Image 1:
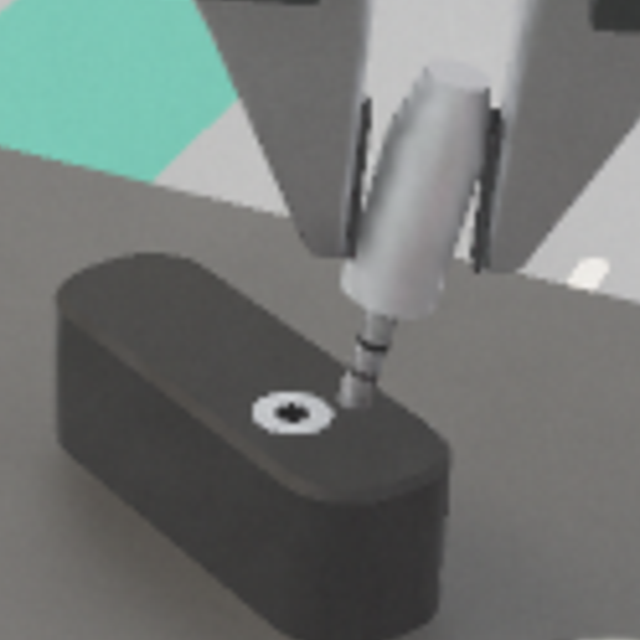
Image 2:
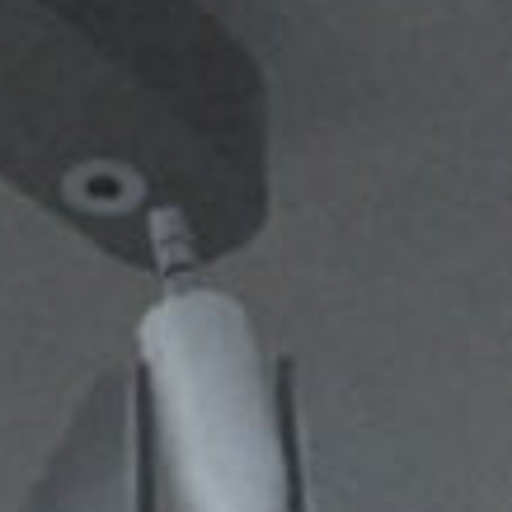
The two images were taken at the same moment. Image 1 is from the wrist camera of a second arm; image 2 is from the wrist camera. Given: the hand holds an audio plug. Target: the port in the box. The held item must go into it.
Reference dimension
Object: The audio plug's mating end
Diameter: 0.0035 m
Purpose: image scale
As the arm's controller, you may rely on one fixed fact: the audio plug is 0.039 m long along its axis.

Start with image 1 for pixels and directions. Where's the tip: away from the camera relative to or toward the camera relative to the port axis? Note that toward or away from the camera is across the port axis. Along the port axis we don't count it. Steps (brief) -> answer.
Image 1: tip at x=352, y=405, port at x=291, y=413
Image 2: tip at x=165, y=214, port at x=103, y=187
Let g be the gap along the axis, d the offset away from image 1's camera, and s the offset to the right in image 1
s ≈ 6.3 mm
In image 1 it looks 1.1 mm out along the axis: 0.86 g + 0.52 d - 0.01 s = 1.1
In image 2 it looks 2.2 mm out along the axis: 0.76 g - 0.64 d - 0.08 s = 2.2
Solving: g = 2.3 mm, d = -1.5 mm
Answer: toward
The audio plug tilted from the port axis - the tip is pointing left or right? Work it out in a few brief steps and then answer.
Tip at x=352, y=405
30 mm back along its center line: x=432, y=155
If it were straight, that would be at x=367, y=147
The difference has a component of 65.3 px right
At about 10.11 px/mm, that's 65.3 / 10.11 = 6.5 mm
Its back end leans asin(6.5 / 30) = 13° that way, so its tip points left
Answer: left
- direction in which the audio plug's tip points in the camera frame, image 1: [-0.22, 0.84, 0.49]
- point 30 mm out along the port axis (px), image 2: x=81, y=447
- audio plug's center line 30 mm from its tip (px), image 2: x=227, y=471
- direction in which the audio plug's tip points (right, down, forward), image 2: [-0.20, -0.75, 0.64]
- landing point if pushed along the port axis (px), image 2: x=166, y=197
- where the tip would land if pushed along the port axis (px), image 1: x=351, y=424
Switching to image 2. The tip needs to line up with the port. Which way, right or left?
left
